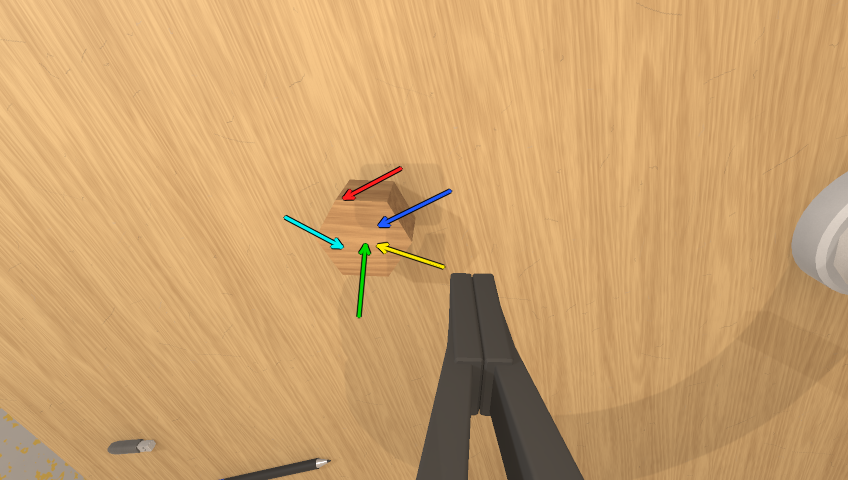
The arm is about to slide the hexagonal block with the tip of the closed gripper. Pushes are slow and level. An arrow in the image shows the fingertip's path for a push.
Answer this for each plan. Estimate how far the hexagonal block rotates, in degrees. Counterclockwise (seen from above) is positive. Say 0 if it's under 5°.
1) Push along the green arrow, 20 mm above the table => 0
